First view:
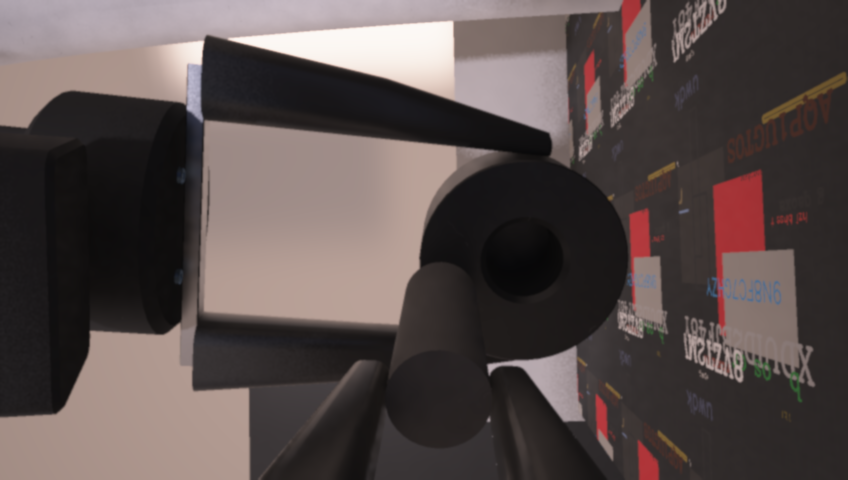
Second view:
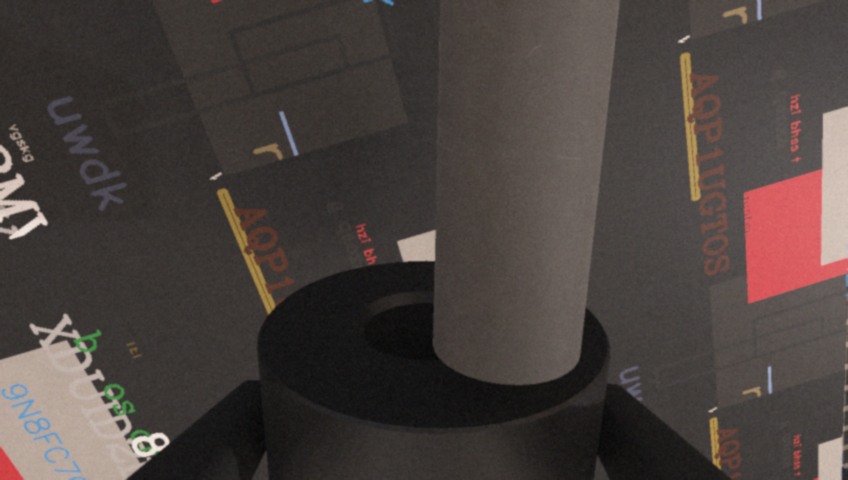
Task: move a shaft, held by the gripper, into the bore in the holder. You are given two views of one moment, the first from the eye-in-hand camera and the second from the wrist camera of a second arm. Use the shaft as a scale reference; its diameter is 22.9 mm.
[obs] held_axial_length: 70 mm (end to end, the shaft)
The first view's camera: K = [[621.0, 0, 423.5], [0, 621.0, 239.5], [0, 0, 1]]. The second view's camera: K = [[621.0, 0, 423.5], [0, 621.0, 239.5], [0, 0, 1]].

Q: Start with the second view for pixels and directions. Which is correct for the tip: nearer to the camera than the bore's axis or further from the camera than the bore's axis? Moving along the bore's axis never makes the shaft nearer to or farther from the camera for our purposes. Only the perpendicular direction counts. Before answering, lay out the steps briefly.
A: The second view: tip at (505, 344), bore at (427, 321)
The first view: tip at (440, 296), bore at (525, 261)
Let g be the gap along the axis, d the offset away from the second view's camera, and s the offset to the right in the second view
s ≈ 14.0 mm
In the second view it looks -3.3 mm out along the axis: 0.89 g + 0.46 d - 0.03 s = -3.3
In the first view it looks -29.3 mm across the axis (right is positive): 0.8 d - 0.6 s = -29.3
Solving: g = 10.3 mm, d = -26.1 mm
=> nearer
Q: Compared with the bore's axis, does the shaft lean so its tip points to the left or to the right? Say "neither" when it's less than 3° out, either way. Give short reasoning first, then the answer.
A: Tip at (505, 344)
30 mm back along its center line: (517, 157)
If it were straight, that would be at (517, 157)
The difference has a component of 0.0 px to the left
At about 7.12 px/mm, that's 0.0 / 7.12 = 0.0 mm
Its back end leans asin(0.0 / 30) = 0° that way
=> neither
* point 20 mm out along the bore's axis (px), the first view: (533, 278)
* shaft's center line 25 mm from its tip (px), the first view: (440, 324)
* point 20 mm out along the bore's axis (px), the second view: (428, 229)
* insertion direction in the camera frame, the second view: [-0.01, 0.94, 0.34]
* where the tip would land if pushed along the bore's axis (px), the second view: (501, 399)
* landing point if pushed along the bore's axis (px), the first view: (440, 286)
